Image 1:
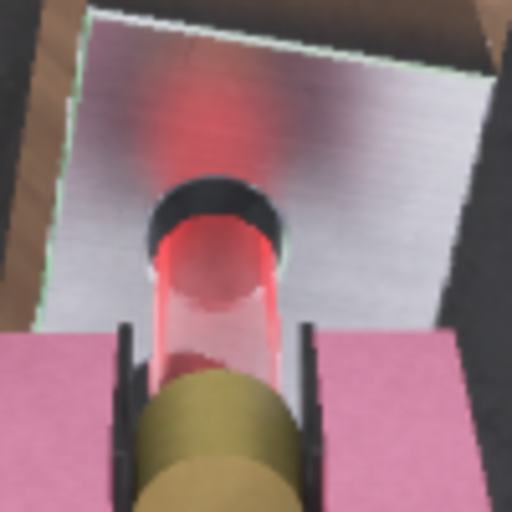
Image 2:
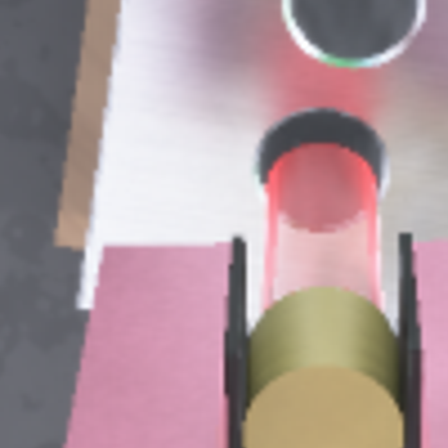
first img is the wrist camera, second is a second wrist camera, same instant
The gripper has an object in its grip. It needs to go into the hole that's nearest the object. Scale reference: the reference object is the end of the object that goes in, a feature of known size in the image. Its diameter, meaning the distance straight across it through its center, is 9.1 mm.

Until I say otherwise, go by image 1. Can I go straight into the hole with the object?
Yes. It's lined up and straight, so push it straight in.
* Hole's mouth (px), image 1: [215, 244]
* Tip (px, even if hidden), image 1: [215, 263]
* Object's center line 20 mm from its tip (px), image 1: [216, 383]
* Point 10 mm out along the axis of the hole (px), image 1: [215, 299]
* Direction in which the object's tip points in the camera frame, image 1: [-0.02, -0.47, 0.88]
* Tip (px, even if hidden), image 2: [321, 187]
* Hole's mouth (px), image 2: [321, 171]
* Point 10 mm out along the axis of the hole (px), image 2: [321, 222]
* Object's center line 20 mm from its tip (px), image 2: [322, 299]
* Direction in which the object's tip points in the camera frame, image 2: [-0.02, -0.47, 0.88]
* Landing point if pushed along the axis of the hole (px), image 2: [321, 170]
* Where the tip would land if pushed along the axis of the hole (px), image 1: [215, 244]
